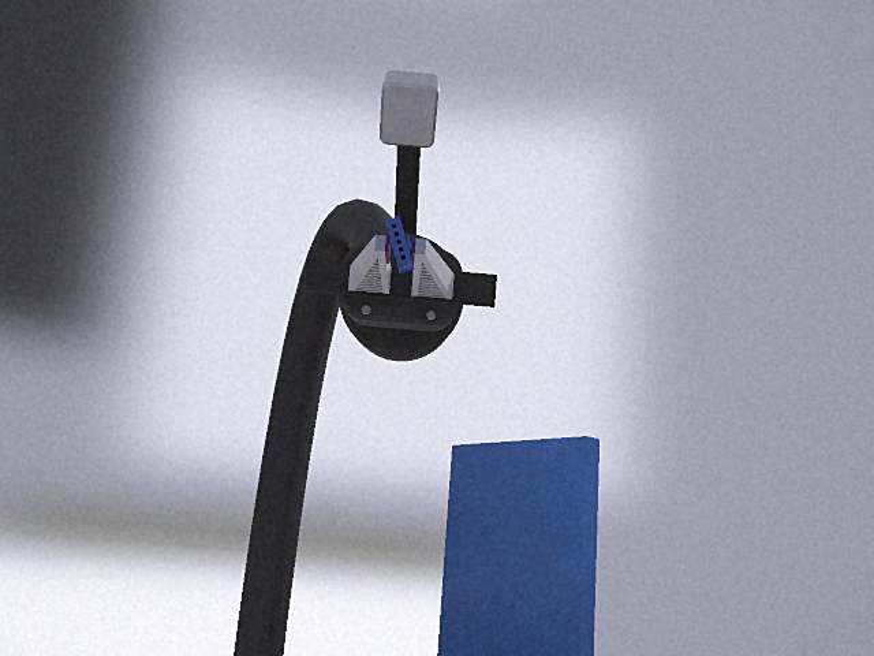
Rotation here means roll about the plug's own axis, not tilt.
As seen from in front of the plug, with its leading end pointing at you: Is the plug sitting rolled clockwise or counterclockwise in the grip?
counterclockwise
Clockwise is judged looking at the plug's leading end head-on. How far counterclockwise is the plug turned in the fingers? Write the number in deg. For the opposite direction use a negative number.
21
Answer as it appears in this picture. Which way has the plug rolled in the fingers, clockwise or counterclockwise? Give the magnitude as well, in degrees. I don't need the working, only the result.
counterclockwise, 21°
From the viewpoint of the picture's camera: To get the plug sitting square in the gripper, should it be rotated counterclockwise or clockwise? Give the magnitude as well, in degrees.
clockwise, 21°
